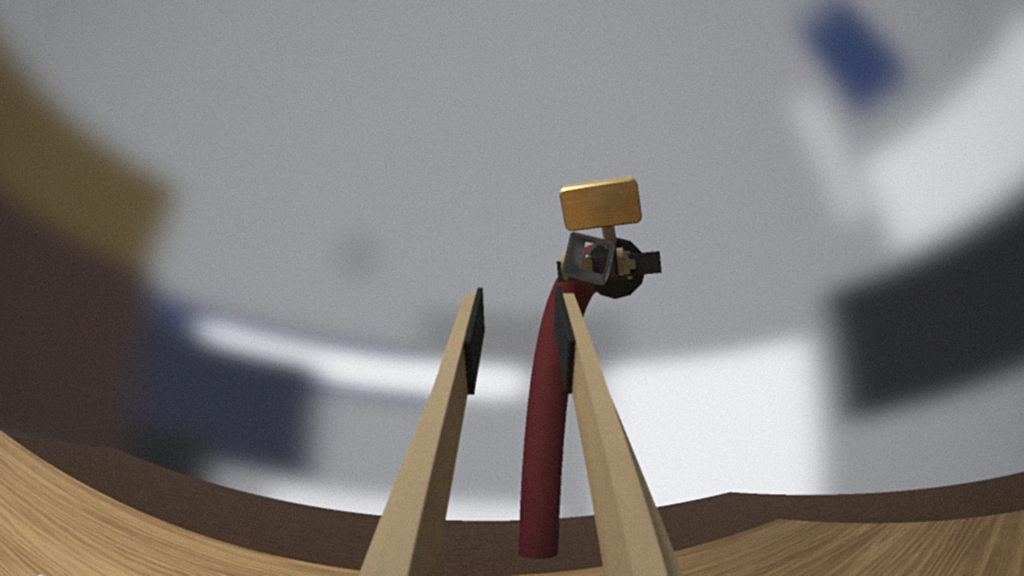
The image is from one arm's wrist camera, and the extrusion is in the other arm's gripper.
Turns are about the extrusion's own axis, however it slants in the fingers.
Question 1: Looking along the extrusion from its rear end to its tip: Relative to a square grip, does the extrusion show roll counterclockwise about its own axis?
Yes
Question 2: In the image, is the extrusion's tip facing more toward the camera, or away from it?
Toward
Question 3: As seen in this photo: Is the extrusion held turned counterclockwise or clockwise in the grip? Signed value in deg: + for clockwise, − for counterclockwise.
20
